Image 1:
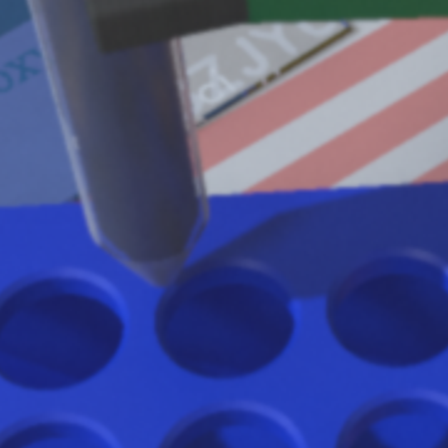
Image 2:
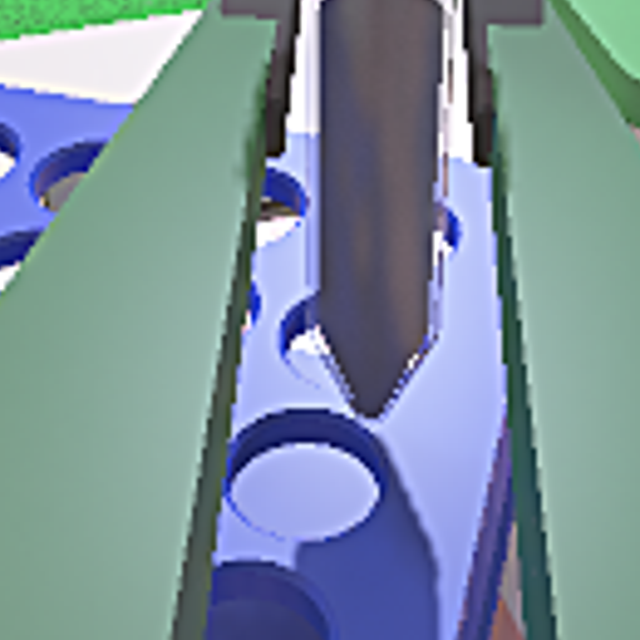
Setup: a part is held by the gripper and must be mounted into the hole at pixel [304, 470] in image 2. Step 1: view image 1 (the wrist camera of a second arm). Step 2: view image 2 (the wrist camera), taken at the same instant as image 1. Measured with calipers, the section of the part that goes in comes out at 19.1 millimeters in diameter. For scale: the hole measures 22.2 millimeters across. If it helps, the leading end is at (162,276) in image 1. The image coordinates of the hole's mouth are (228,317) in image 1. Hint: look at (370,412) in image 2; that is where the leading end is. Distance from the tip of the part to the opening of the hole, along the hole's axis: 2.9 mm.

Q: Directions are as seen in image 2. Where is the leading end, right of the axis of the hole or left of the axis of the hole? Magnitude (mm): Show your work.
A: Leading end at (370,412), hole at (304,470)
Gap along the axis ≈ 2.9 mm
Pushed straight in, it lands at (370,427)
Its miss has a component of 64.6 px right
Scale that way ≈ 6.85 px/mm
Offset = 64.6 / 6.85 = 9.4 mm
So: Right, 9.4 mm

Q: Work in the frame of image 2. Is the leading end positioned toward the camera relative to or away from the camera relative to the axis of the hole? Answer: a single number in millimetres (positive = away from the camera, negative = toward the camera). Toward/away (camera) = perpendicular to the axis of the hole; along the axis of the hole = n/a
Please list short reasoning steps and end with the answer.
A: Image 2: leading end at (370,412), hole at (304,470)
Image 1: leading end at (162,276), hole at (228,317)
Let g be the gap along the axis, d the offset away from image 2's camera, and s the offset to the right in image 2
s ≈ 9.4 mm
In image 2 it looks 7.9 mm out along the axis: 0.68 g + 0.73 d - 0.02 s = 7.9
In image 1 it looks -9.6 mm across the axis (right is positive): -0.99 d - 0.13 s = -9.6
Solving: g = 2.8 mm, d = 8.5 mm
So: 8.5
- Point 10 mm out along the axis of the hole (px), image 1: (222,282)
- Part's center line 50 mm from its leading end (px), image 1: (118,72)
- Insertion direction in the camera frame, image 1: [-0.02, 0.54, 0.84]
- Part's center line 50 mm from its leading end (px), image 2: (378,130)
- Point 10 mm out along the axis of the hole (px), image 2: (304,418)
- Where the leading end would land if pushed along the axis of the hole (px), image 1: (164,285)

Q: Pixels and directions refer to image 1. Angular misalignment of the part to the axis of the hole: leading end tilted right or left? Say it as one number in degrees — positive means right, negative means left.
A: 0
